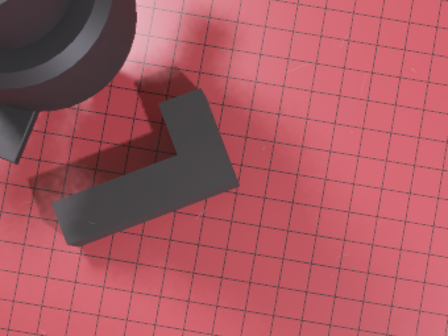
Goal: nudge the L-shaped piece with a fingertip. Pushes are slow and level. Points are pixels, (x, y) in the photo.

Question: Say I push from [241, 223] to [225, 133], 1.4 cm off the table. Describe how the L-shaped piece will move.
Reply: It slides, and turns counterclockwise by about 30° (seen from above).
